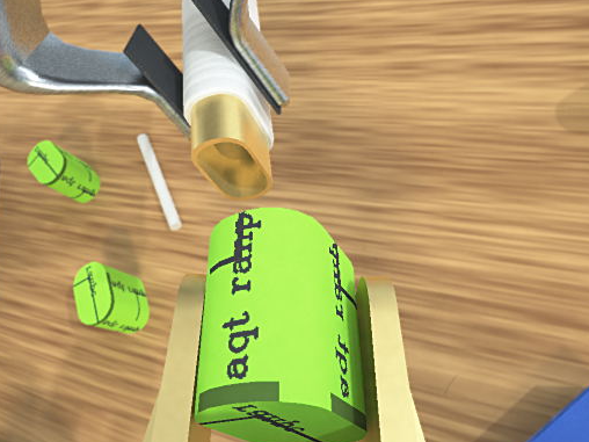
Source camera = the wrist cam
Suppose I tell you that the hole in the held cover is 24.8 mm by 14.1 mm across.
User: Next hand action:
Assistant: Tilt the held cover's rear end 6° to the right and 4° away from the viewer, pivoting on its leading end. Roll it 7° clockwise, as seen from its rear end. Shift the held cover 8.1 mm to the left and 11.9 mm away from the viewer. Then slide it straight on.
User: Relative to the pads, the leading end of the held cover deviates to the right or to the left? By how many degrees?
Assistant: 1° left
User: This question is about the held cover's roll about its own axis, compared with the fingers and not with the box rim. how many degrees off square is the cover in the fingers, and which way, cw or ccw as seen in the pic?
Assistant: 27° ccw
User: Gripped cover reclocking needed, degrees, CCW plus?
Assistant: -27°
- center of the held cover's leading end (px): (285, 256)
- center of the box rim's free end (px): (233, 172)
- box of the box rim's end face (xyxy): [191, 137, 272, 200]
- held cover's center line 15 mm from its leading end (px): (285, 341)
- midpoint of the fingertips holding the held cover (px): (286, 282)
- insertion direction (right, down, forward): [-0.11, -0.87, 0.49]
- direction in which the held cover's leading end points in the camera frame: [0.00, -0.84, 0.54]
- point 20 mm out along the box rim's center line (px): (240, 255)
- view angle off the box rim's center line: 53°
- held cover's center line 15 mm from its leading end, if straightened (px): (295, 343)
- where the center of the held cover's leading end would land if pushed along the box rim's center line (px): (270, 131)
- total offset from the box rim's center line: 14.4 mm
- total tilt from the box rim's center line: 7°
